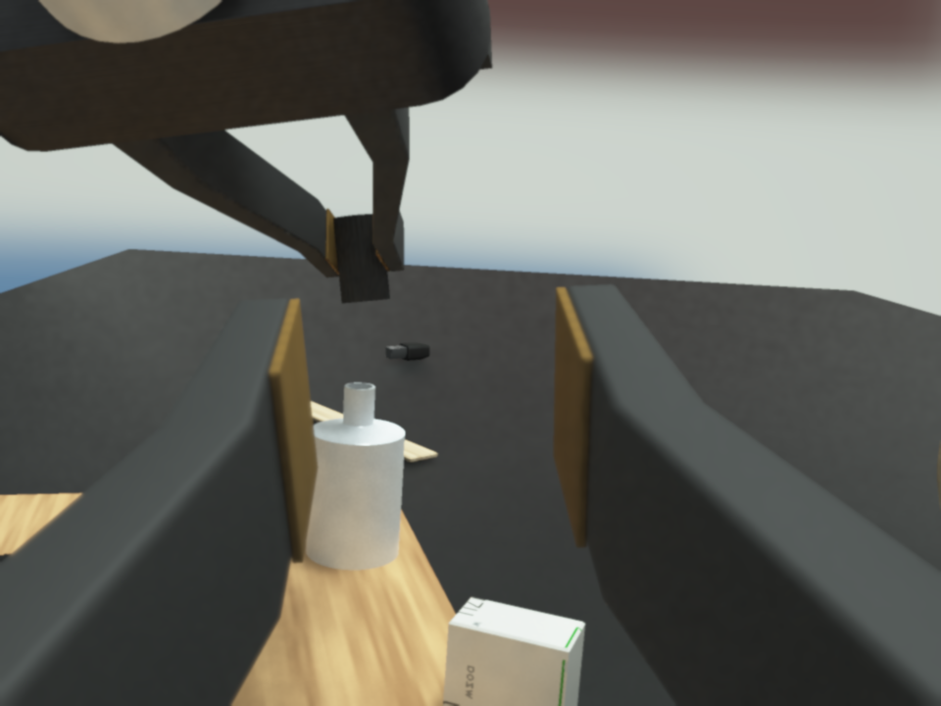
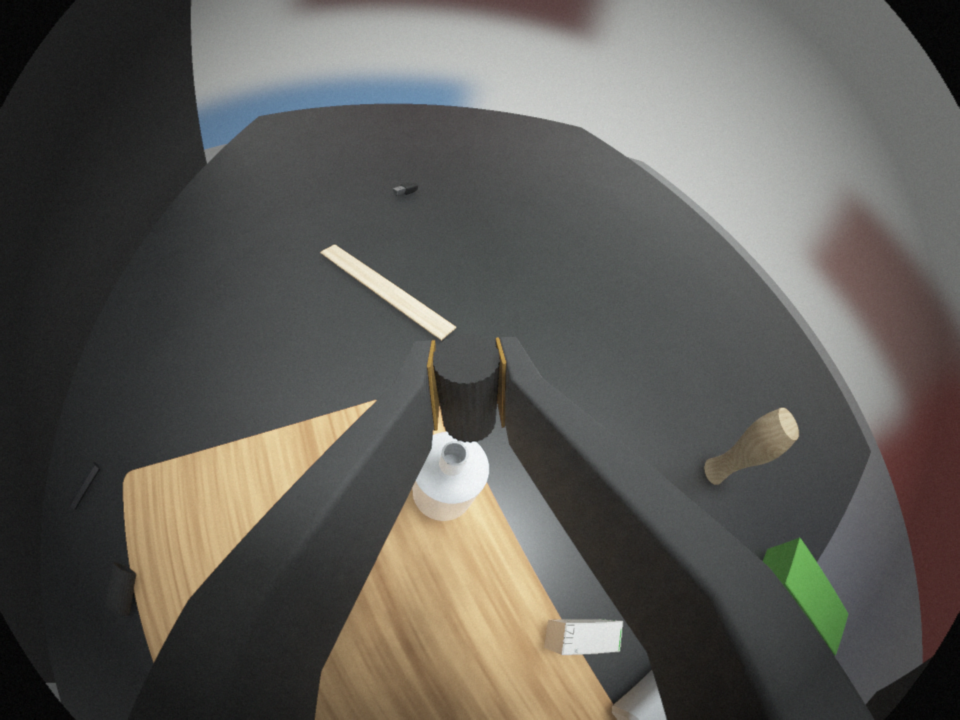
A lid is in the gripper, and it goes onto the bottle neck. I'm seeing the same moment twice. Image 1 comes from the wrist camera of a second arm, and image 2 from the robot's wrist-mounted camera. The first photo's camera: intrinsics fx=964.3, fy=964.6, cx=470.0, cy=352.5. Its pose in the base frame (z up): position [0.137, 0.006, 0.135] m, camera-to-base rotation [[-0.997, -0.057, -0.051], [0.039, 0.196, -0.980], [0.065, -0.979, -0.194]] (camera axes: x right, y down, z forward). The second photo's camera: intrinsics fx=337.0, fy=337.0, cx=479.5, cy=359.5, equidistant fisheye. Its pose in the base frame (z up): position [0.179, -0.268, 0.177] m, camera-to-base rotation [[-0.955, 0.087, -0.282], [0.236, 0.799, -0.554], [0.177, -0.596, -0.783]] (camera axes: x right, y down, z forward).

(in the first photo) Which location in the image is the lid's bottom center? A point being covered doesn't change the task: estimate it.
[366, 301]
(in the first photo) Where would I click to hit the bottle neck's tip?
[359, 385]
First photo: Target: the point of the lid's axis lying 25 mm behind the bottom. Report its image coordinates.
[358, 224]
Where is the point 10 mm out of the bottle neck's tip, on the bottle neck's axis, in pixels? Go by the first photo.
[361, 356]
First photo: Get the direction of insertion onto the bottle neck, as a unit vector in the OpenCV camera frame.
[-0.07, 0.98, 0.19]
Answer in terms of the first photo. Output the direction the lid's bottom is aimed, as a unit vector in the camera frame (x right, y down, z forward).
[0.09, 0.99, 0.08]
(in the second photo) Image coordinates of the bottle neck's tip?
[455, 453]
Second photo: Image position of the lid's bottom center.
[469, 419]
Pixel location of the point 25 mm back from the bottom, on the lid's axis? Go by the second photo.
[466, 364]
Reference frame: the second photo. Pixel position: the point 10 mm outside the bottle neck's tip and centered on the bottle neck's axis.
[458, 442]
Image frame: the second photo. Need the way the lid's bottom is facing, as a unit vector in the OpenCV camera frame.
[0.00, 0.67, 0.74]
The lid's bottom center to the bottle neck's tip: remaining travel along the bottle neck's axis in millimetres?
29 mm
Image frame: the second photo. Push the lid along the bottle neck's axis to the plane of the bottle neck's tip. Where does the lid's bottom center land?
[457, 453]
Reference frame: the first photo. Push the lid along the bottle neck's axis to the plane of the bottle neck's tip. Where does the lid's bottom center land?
[362, 386]
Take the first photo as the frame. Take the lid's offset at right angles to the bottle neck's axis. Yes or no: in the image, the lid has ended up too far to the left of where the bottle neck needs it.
No
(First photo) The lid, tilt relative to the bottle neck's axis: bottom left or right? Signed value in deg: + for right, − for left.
+8
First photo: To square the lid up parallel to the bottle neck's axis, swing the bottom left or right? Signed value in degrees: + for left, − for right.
+8
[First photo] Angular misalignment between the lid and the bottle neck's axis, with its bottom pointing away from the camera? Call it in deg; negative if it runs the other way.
-8
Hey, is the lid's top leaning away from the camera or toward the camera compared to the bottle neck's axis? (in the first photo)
Away
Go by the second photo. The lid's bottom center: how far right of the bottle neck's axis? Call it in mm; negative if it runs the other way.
+1
